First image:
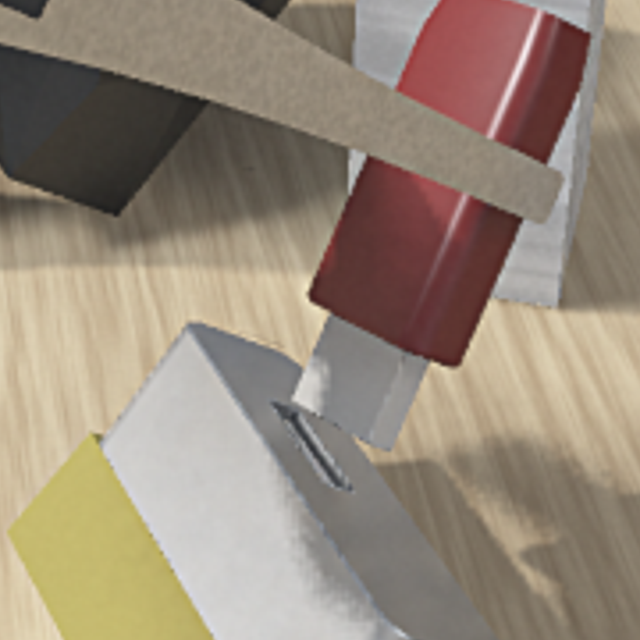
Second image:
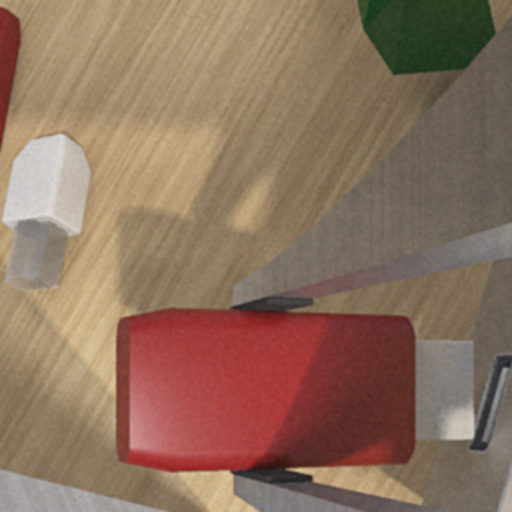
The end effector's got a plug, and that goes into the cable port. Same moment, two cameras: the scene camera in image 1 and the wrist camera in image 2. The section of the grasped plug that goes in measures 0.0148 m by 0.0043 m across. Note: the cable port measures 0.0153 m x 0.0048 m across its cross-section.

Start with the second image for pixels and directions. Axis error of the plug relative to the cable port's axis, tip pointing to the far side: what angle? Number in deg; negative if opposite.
5
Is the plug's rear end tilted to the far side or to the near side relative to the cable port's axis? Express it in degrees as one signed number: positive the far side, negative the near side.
-5
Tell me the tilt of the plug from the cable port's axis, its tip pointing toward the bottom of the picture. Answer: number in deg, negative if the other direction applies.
-18
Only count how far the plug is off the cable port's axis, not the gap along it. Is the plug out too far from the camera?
Yes
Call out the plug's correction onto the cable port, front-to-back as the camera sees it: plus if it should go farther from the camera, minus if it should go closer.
-1.3 mm
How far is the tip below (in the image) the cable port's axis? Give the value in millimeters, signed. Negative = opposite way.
-0.4
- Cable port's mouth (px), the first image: (311, 446)
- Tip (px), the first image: (340, 426)
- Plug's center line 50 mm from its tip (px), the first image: (511, 29)
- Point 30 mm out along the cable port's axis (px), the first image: (463, 246)
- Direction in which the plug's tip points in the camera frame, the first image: [-0.39, 0.92, 0.02]
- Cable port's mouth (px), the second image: (490, 402)
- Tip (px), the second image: (466, 390)
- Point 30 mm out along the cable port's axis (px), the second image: (320, 334)
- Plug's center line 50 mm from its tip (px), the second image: (143, 390)
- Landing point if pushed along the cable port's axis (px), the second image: (487, 398)
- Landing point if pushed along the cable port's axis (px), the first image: (320, 451)
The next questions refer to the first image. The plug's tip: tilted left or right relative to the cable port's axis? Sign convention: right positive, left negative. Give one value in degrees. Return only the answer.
14
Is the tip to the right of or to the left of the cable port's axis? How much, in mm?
Right, 1.3 mm
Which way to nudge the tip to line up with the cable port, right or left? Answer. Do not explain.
Left
